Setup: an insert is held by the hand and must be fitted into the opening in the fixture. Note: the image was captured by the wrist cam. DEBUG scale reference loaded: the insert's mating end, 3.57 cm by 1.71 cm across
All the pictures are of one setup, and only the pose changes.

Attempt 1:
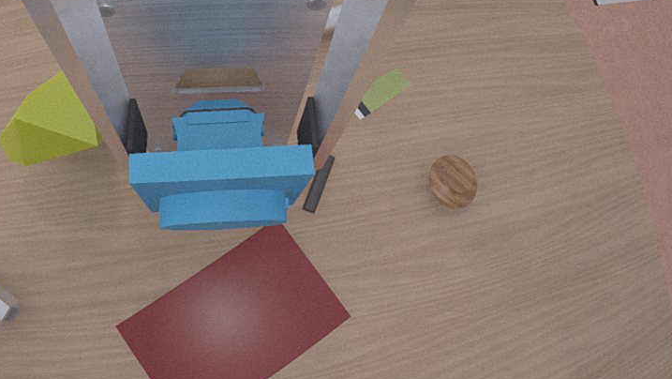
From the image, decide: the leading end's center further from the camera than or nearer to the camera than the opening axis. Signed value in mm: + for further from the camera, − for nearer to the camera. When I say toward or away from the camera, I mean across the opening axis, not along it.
2
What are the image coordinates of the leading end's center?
(217, 105)
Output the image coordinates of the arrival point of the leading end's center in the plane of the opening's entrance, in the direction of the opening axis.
(216, 83)

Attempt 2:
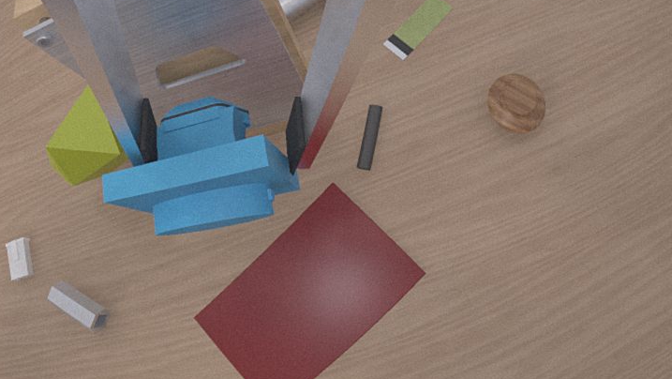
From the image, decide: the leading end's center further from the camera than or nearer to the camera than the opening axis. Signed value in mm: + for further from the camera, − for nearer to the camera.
3
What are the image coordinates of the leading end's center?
(197, 106)
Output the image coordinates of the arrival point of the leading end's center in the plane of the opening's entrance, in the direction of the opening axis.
(192, 71)

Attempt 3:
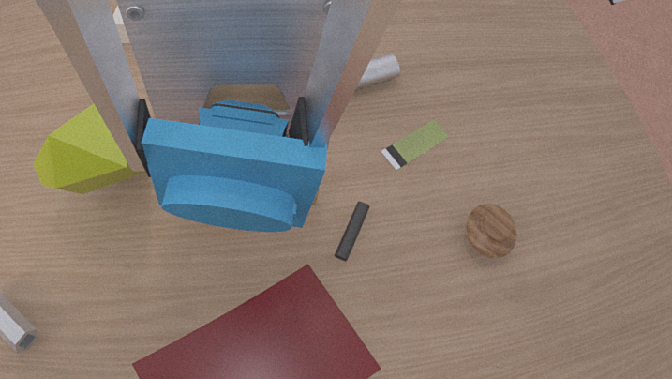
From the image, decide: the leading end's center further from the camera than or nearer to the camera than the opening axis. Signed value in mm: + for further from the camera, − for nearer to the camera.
0
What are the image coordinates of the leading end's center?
(245, 110)
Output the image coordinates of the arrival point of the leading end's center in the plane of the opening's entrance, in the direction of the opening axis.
(245, 100)

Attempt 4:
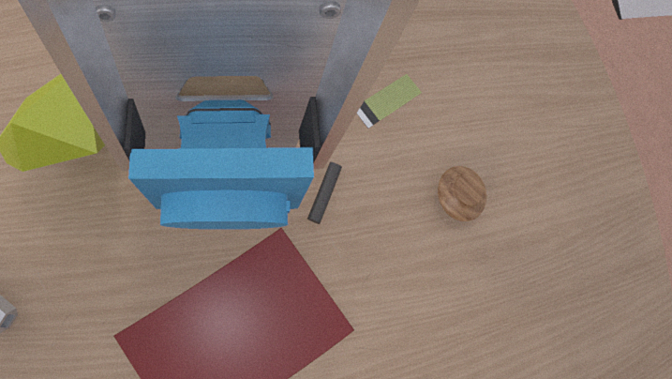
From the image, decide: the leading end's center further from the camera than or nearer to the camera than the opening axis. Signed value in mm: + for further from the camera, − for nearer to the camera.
8
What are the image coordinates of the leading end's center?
(224, 106)
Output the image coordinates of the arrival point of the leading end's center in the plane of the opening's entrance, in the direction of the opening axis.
(224, 99)

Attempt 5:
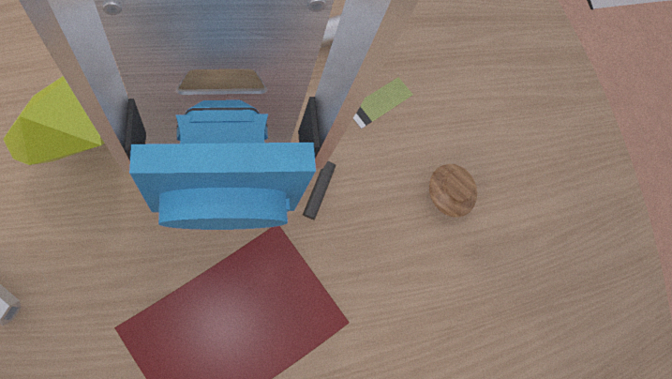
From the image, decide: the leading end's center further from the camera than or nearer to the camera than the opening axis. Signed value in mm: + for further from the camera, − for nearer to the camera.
0
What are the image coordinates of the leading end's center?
(221, 107)
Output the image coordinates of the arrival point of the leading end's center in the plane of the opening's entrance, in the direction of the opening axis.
(221, 82)

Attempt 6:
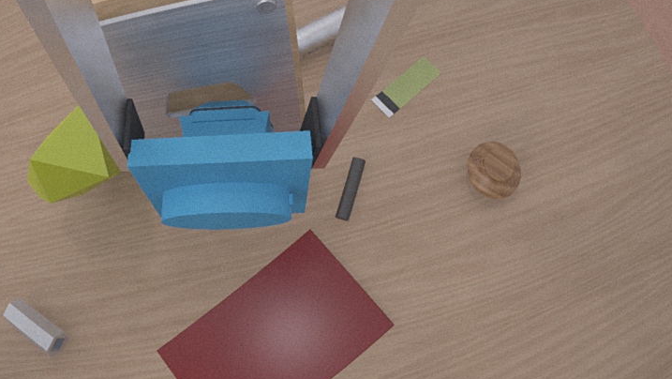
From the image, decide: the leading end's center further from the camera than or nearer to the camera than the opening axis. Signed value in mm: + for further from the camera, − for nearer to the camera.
3
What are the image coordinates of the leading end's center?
(226, 108)
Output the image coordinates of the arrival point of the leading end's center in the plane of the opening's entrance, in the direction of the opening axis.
(225, 101)
